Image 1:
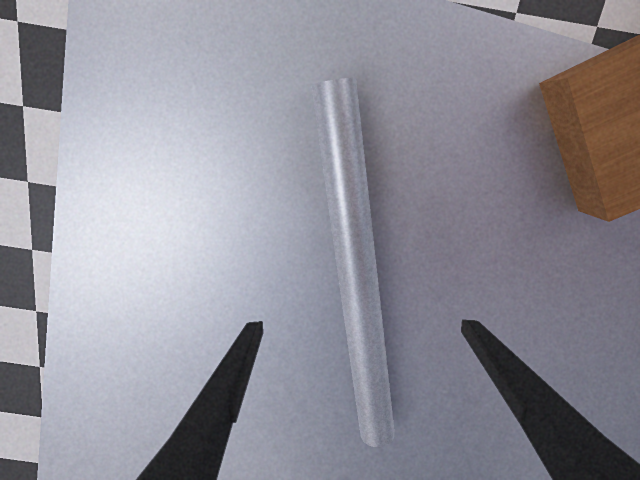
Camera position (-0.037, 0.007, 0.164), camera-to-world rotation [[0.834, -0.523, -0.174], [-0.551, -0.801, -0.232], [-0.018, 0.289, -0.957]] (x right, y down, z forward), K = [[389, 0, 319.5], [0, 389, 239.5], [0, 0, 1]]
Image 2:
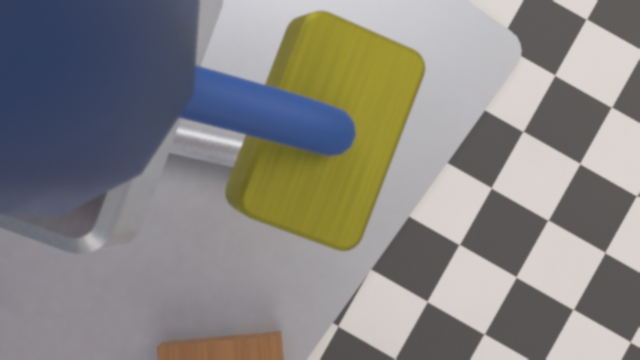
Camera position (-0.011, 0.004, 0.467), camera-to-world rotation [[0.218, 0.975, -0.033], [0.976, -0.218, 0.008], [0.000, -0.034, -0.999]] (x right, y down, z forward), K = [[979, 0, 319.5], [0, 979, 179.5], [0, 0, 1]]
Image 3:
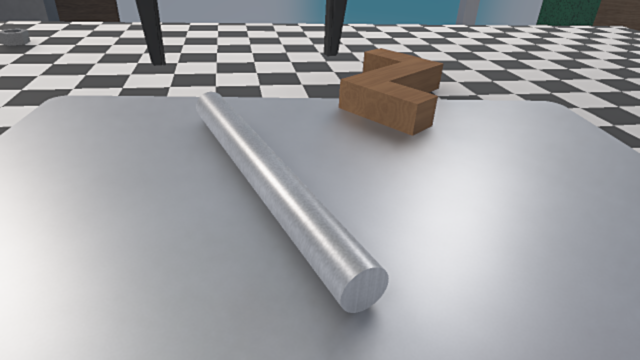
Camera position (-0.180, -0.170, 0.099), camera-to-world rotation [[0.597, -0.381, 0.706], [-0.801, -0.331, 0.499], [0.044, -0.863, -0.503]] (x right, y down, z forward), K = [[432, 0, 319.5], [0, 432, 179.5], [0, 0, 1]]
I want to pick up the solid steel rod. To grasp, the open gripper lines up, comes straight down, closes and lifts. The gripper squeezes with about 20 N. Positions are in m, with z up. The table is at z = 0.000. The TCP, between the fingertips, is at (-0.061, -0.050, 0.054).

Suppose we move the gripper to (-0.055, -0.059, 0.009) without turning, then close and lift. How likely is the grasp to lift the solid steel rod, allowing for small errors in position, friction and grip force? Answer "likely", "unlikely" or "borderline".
borderline
